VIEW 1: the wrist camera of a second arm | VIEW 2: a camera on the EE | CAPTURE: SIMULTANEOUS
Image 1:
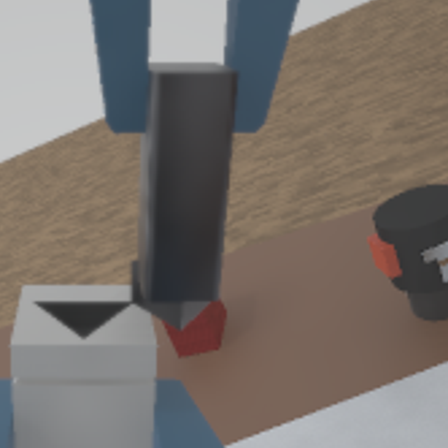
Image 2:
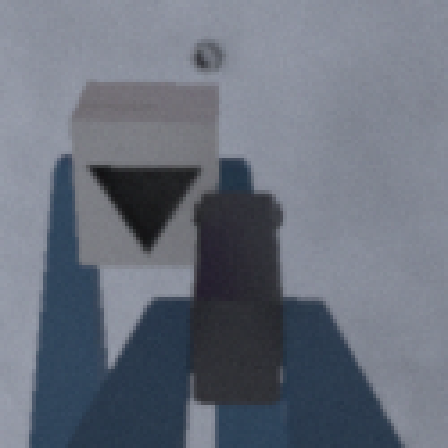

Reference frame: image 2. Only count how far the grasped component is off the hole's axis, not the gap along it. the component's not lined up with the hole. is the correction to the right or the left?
to the left

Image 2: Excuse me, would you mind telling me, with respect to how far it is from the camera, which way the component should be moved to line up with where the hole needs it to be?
Nearer the camera

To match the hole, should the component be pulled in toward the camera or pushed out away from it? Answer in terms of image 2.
Pulled in
